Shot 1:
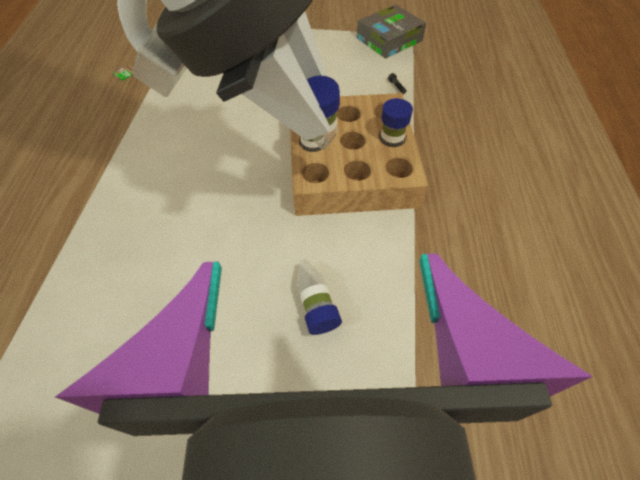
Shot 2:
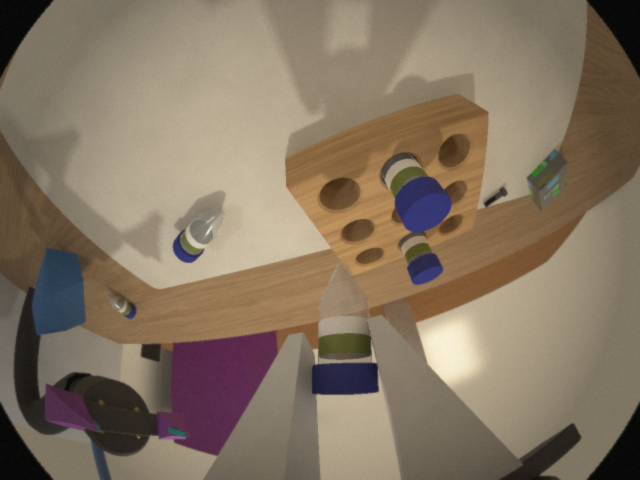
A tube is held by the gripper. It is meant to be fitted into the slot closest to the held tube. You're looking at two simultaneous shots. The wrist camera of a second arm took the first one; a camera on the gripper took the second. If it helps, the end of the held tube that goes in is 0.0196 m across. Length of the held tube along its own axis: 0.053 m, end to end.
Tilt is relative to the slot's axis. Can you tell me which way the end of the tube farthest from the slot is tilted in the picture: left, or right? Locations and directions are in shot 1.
Left

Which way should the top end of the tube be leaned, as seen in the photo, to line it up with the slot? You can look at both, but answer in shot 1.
Right

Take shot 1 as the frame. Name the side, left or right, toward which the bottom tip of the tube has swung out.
right

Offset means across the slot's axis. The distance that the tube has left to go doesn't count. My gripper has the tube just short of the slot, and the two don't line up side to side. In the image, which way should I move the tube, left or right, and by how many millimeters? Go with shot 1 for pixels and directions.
Left, 7 mm

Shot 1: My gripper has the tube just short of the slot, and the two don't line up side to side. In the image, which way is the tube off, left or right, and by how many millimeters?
Right, 7 mm

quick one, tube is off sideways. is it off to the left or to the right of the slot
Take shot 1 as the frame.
to the right

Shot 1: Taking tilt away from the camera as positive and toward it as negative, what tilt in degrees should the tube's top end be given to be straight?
+9.1°

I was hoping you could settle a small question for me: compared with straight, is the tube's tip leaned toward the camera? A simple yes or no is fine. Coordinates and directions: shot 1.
No

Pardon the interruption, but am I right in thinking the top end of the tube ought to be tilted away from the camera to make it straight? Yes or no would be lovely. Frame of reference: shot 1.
Yes

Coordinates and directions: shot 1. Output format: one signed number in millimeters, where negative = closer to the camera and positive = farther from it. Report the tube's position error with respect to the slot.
-9
